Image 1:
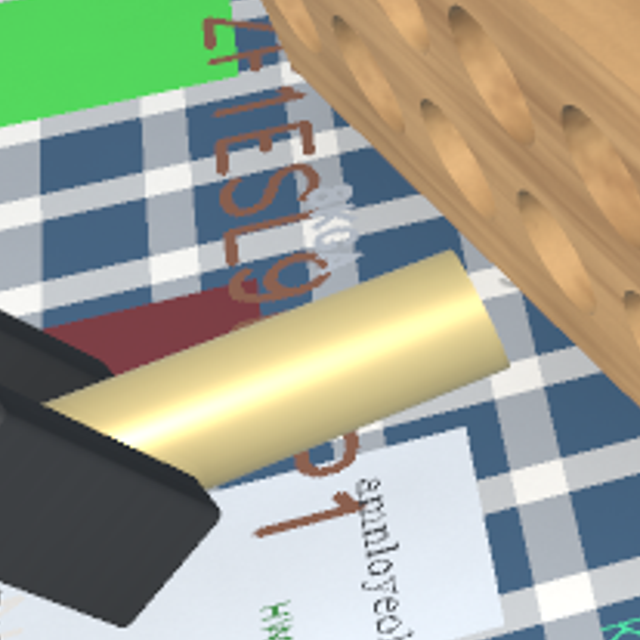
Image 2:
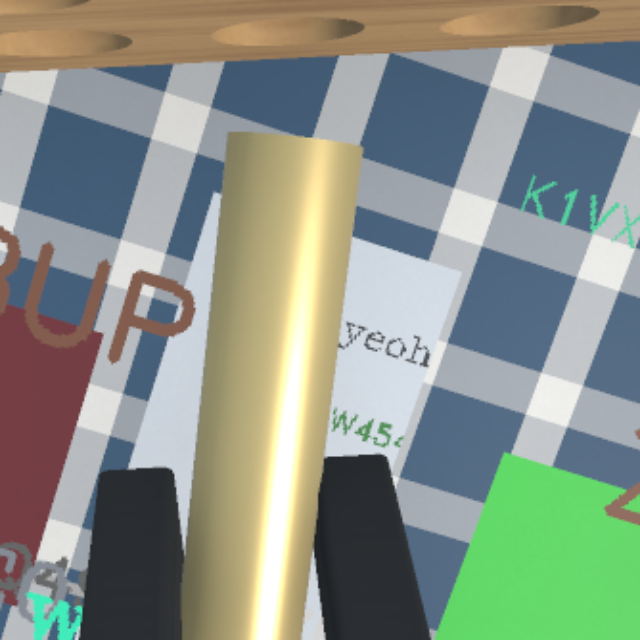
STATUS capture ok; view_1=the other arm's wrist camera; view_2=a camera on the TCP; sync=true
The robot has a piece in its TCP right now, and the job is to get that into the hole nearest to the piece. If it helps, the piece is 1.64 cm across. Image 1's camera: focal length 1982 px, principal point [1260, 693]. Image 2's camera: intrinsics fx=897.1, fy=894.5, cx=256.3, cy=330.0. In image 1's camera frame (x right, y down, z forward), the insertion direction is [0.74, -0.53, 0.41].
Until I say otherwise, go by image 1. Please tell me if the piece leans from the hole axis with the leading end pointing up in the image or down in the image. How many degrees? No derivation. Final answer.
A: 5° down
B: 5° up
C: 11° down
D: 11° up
A

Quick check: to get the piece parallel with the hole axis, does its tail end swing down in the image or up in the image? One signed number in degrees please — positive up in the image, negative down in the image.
-5

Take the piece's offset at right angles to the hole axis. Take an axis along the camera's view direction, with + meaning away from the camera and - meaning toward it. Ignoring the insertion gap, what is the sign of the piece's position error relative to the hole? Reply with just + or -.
+

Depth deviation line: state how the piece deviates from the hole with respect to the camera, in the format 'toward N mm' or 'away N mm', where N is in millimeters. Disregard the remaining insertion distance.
away 1 mm

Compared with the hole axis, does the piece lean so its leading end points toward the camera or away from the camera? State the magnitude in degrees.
8° toward

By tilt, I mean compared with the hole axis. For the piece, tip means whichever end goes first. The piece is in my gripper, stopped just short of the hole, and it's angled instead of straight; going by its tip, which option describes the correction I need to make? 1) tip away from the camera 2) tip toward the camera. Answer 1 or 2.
1

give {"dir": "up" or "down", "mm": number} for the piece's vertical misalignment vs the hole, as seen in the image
{"dir": "down", "mm": 2}

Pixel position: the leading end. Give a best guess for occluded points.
[480, 309]

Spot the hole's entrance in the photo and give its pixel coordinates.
[556, 253]

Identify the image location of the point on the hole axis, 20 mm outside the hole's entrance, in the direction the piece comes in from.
[417, 322]

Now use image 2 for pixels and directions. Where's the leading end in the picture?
[295, 140]

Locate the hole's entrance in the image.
[287, 32]

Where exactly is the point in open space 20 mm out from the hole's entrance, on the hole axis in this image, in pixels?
[295, 206]

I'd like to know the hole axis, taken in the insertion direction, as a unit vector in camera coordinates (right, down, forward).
[-0.05, -0.99, -0.15]

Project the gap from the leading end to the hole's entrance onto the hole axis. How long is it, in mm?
12 mm

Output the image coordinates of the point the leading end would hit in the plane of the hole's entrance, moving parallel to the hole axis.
[290, 35]

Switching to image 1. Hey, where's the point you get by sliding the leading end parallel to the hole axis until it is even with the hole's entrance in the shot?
[563, 267]
